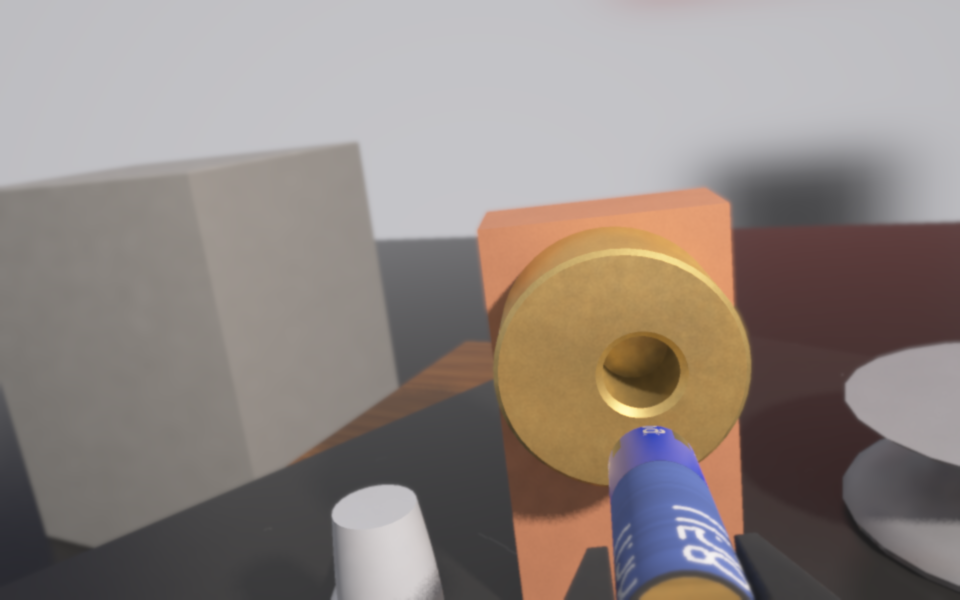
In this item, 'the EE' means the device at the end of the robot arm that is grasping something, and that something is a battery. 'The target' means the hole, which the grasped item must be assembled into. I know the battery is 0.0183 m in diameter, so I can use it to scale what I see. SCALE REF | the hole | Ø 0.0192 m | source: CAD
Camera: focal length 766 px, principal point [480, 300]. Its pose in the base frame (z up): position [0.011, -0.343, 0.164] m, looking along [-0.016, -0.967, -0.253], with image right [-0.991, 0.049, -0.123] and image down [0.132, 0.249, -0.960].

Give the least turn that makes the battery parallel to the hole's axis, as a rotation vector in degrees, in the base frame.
[-9, 1, 2]
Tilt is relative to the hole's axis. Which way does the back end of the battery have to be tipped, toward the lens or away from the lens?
Away from the lens
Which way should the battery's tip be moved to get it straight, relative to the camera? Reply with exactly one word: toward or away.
toward
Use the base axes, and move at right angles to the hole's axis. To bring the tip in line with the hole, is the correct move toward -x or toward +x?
-x
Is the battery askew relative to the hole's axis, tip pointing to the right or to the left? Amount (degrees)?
1 degree right
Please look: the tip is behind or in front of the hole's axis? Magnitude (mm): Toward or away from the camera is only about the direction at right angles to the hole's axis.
7.6 mm behind
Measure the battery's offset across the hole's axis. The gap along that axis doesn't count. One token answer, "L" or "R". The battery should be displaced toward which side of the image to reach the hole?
R
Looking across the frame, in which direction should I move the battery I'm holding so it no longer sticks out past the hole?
To the right.
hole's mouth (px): [641, 375]
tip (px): [652, 467]
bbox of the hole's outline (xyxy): [602, 338, 681, 411]
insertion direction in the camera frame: [0.09, -0.26, 0.96]
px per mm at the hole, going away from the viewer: 3.8
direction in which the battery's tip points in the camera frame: [0.14, -0.12, 0.98]
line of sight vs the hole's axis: 22 degrees
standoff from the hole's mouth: 32.2 mm
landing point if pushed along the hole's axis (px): [635, 406]
